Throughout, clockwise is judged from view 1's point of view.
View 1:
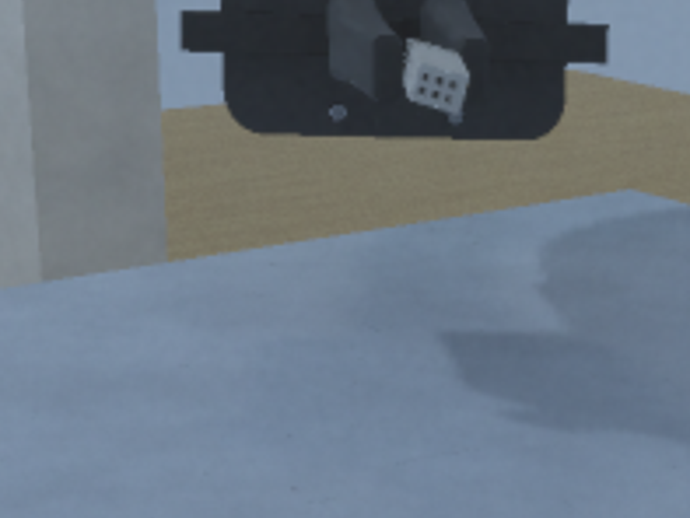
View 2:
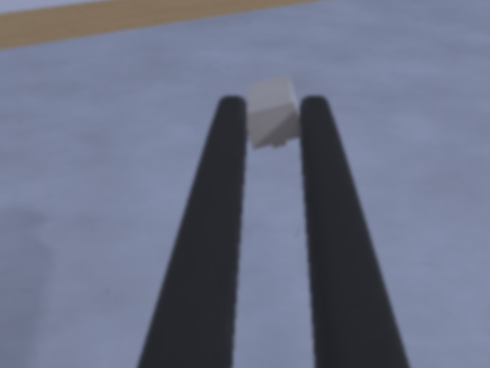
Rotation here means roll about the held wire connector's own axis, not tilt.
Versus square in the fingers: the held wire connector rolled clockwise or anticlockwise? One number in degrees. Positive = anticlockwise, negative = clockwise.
-15
